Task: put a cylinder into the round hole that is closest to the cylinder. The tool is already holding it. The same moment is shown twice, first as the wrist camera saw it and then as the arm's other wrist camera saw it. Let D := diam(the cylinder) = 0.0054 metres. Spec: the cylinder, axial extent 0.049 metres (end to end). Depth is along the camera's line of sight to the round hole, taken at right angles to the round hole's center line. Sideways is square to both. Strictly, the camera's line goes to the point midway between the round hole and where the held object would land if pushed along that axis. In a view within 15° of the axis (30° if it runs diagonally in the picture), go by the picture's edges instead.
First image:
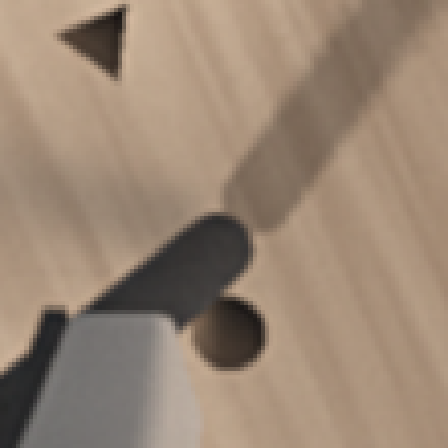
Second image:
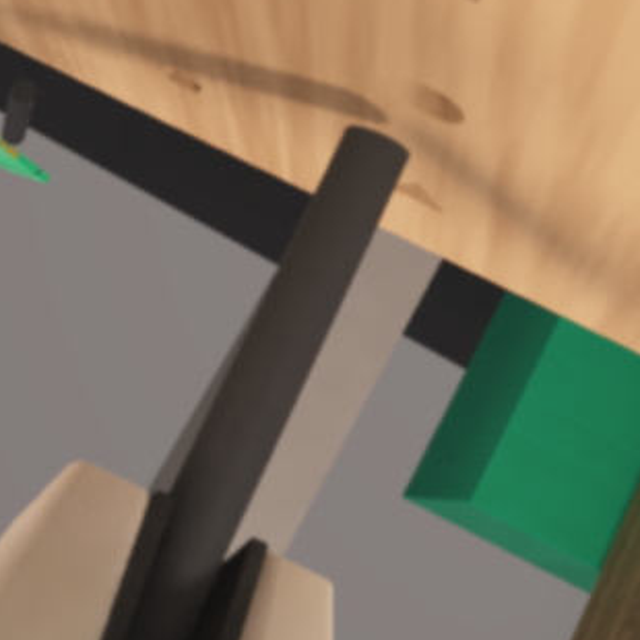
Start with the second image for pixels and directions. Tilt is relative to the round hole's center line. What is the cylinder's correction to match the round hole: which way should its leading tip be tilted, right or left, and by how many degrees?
Right, 4 degrees

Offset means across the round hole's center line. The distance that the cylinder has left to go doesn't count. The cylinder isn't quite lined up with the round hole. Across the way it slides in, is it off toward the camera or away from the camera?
away

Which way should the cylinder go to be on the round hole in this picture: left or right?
right
